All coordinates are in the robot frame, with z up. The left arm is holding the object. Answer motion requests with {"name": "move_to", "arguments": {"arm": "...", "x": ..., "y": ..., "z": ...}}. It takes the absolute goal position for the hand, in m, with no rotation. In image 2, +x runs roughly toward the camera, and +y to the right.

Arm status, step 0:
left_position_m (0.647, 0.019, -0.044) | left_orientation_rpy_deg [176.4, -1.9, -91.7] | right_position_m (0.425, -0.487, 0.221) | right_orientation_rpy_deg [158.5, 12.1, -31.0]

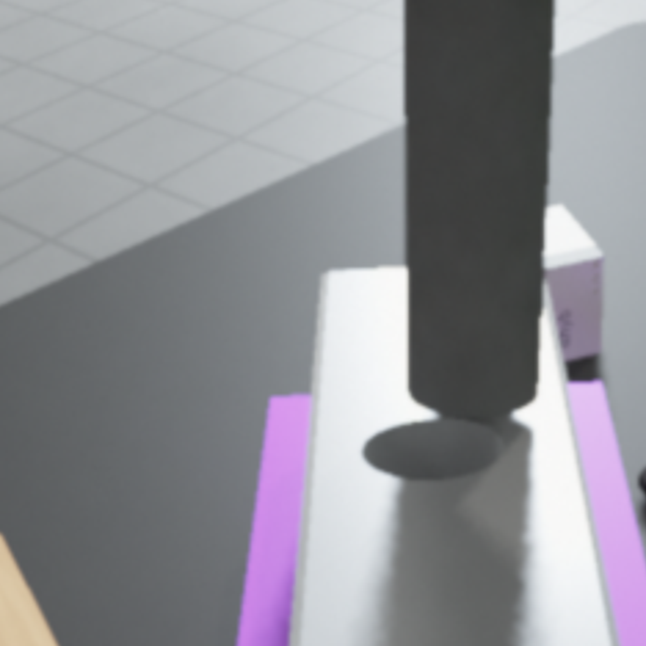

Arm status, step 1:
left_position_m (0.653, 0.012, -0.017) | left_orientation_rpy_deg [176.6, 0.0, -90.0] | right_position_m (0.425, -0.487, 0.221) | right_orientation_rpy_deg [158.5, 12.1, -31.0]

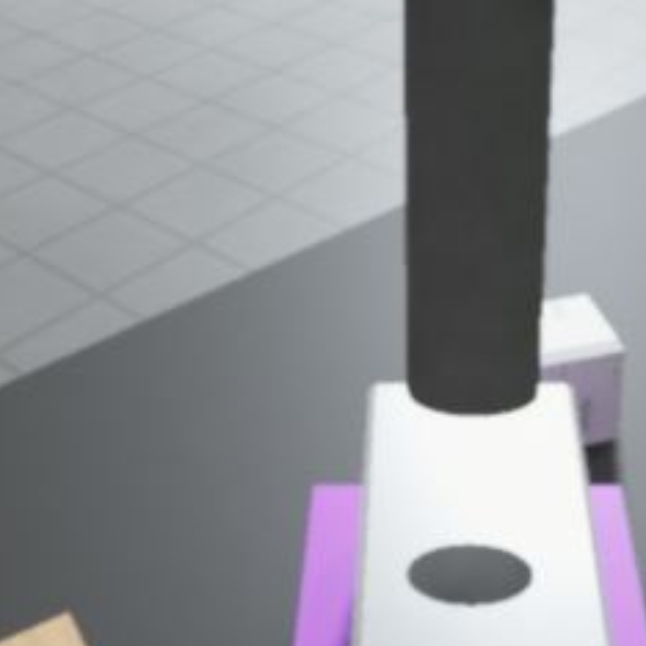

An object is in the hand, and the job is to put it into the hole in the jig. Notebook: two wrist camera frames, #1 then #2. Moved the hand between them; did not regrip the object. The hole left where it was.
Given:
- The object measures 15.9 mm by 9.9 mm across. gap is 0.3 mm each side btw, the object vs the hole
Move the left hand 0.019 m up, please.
{"name": "move_to", "arguments": {"arm": "left", "x": 0.653, "y": 0.012, "z": 0.002}}

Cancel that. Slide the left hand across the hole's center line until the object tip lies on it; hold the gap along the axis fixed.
{"name": "move_to", "arguments": {"arm": "left", "x": 0.653, "y": 0.012, "z": -0.017}}

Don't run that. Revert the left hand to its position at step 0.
{"name": "move_to", "arguments": {"arm": "left", "x": 0.647, "y": 0.019, "z": -0.044}}

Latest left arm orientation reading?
[176.6, 0.0, -90.0]
